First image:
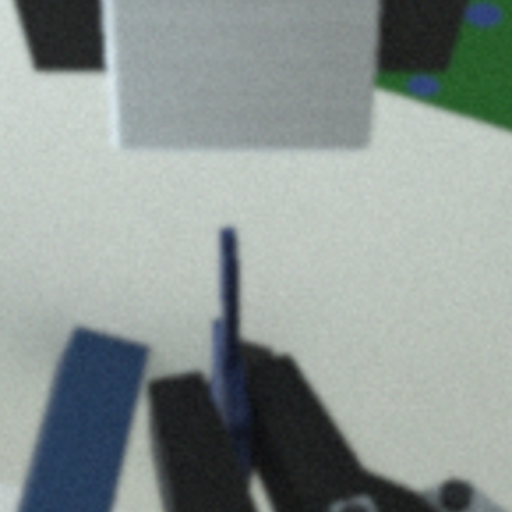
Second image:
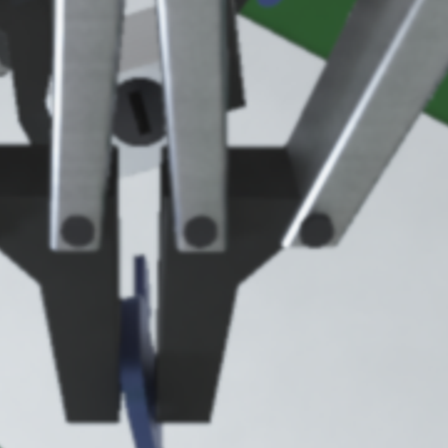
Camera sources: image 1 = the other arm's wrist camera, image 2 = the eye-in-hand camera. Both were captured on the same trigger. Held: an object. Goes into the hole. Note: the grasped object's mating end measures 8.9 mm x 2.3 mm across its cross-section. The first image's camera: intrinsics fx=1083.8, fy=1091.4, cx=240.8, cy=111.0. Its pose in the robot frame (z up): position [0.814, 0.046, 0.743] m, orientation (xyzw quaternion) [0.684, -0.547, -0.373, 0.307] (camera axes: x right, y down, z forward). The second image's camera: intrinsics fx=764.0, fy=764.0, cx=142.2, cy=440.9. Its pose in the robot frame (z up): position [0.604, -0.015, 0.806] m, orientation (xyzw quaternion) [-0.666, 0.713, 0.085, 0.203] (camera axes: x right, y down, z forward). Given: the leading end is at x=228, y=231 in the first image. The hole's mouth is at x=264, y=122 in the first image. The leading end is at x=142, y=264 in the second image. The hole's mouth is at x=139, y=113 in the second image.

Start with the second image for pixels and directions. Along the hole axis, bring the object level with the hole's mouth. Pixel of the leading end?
x=142, y=196

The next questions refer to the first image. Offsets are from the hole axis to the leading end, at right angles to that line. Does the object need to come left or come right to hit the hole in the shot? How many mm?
Right, 4.9 mm

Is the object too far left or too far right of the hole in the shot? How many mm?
Left, 4.9 mm

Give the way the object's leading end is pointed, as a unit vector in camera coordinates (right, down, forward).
[0.00, -0.89, -0.46]

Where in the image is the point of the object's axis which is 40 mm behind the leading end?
x=229, y=433

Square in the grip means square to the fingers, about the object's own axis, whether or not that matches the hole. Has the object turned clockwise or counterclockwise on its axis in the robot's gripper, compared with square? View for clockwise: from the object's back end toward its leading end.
counterclockwise

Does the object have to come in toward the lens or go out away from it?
in

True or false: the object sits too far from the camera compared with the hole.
True

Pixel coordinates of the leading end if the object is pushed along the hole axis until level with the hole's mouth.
x=227, y=63

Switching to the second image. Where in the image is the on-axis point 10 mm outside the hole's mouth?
x=139, y=134

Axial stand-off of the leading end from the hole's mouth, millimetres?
27.4 mm

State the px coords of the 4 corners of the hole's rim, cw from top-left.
x=127, y=93, x=139, y=89, x=152, y=132, x=139, y=135

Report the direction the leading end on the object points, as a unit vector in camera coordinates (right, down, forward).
[-0.01, -0.74, 0.67]

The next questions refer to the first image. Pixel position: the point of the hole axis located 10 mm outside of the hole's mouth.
x=263, y=192

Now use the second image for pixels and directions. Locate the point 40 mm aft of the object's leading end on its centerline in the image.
x=143, y=404

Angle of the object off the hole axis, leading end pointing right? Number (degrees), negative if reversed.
0
